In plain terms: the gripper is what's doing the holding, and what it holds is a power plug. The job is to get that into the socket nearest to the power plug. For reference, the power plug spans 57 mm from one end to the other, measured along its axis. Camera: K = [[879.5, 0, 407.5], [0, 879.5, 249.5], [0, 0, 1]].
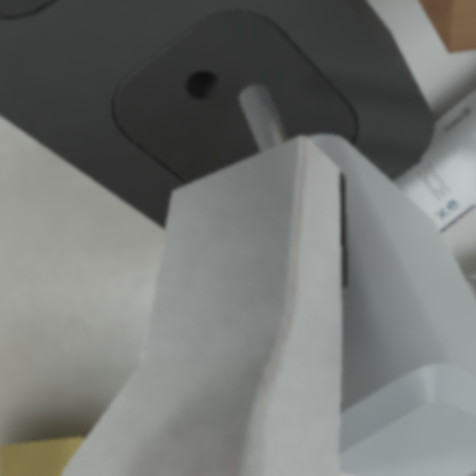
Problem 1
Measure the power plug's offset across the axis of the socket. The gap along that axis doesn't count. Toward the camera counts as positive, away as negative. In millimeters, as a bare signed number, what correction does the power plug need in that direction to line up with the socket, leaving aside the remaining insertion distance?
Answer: -1

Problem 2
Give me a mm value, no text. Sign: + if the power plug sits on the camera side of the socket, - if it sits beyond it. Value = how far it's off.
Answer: 1

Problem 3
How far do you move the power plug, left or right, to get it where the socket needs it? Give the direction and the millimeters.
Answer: 7 mm left

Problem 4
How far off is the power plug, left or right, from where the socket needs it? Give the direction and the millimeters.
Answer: 7 mm right

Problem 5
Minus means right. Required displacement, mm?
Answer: 7 mm

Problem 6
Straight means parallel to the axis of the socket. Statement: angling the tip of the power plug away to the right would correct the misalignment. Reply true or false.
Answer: true

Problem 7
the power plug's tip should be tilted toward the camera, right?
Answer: no

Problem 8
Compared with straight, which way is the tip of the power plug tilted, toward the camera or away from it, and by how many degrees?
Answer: Toward the camera, 10°
